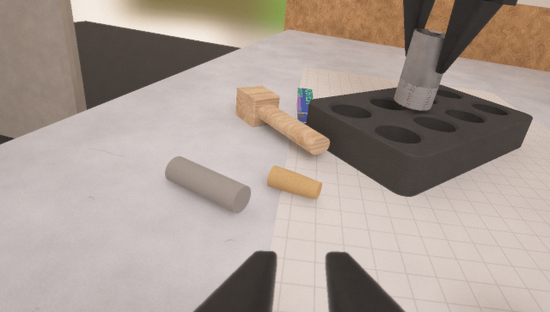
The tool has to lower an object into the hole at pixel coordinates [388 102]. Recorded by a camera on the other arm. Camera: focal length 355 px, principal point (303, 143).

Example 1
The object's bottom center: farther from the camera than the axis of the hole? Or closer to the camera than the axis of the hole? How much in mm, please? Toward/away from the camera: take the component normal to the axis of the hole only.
Hard to tell from this view: probably between 7 mm closer and 6 mm farther. I'd look again from closer, or from another side.
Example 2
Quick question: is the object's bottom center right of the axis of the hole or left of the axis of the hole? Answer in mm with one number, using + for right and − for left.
20
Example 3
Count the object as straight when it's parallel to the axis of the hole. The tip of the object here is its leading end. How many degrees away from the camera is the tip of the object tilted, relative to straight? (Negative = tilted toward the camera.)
3°
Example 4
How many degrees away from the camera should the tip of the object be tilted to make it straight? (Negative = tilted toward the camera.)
-3°
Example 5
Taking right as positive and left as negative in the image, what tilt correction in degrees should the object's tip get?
3°
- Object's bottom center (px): (412, 102)
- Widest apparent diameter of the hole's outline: 38 px
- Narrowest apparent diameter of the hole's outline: 11 px
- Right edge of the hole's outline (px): (407, 106)
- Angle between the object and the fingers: 0 deg
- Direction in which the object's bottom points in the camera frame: [-0.15, 0.86, 0.49]
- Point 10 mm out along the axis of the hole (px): (391, 92)
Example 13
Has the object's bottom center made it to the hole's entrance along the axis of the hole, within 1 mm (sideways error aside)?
No
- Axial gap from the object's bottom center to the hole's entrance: 5 mm
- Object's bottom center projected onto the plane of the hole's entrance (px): (410, 107)
